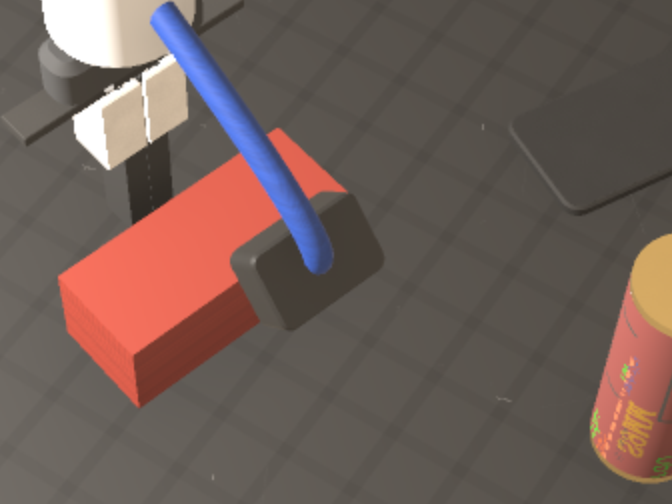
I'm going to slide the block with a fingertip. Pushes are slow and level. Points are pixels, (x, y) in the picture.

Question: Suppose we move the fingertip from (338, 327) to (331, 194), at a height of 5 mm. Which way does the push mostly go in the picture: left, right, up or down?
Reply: up

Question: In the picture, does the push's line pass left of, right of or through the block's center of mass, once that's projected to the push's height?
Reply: Right of it

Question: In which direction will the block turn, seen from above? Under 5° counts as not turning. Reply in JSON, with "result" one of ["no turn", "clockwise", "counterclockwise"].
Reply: {"result": "counterclockwise"}
